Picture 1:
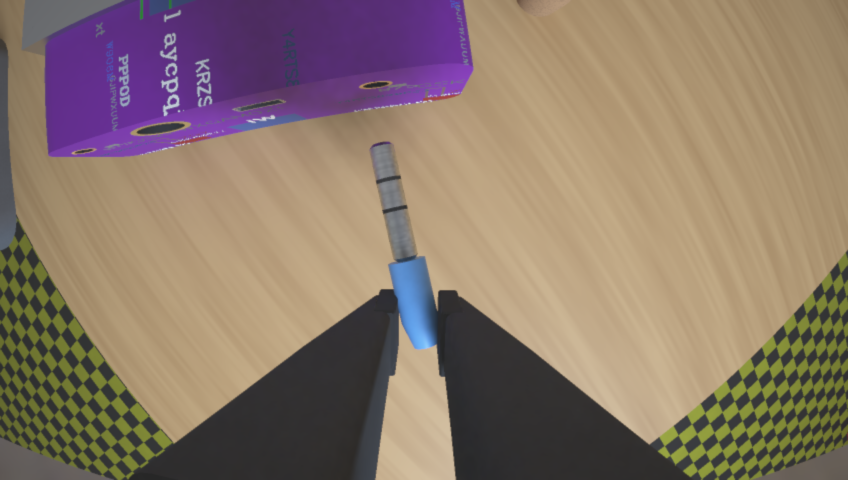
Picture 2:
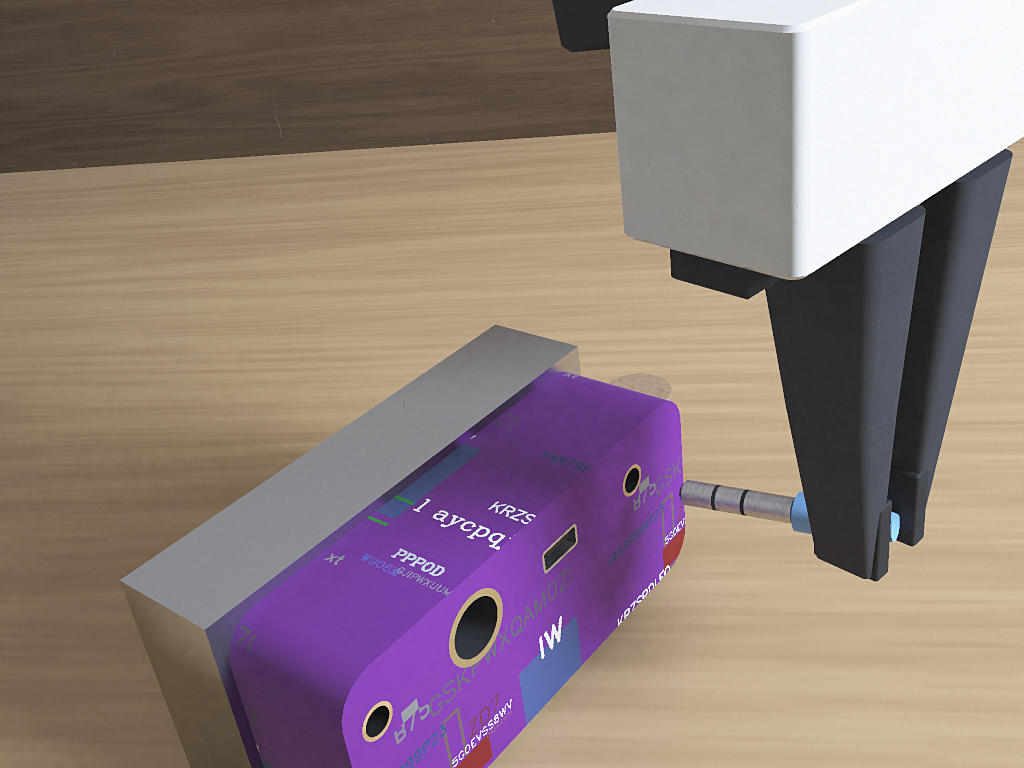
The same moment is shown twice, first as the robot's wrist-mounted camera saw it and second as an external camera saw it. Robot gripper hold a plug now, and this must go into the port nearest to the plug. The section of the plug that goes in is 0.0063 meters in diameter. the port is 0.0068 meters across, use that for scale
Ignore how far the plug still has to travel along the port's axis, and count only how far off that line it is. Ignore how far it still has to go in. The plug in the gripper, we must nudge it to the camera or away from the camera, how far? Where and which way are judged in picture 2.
Away from the camera, 2 mm.
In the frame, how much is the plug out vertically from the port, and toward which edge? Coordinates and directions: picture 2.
1 mm, toward the top edge
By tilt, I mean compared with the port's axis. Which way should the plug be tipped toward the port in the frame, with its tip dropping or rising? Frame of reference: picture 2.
rising
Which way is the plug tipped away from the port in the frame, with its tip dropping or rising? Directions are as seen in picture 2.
dropping
